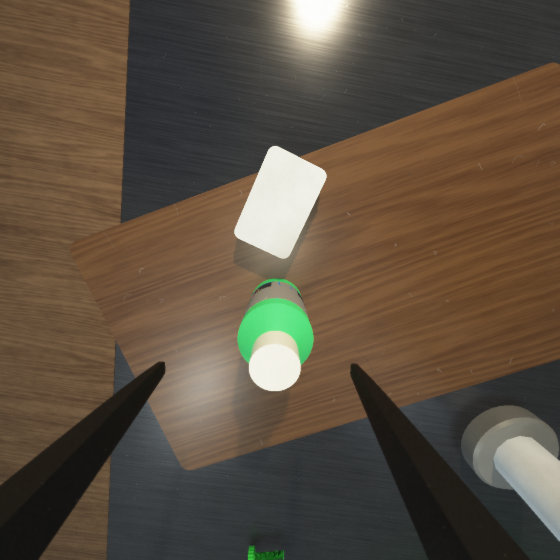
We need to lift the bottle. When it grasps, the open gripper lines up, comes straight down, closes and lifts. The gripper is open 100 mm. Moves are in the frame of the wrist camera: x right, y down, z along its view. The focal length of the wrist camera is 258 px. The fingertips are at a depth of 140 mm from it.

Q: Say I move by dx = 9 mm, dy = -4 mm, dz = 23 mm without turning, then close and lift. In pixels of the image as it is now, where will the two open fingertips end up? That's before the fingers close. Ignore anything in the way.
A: (195, 347) and (354, 349)

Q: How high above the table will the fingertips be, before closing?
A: 95 mm

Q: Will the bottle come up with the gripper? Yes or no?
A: Yes
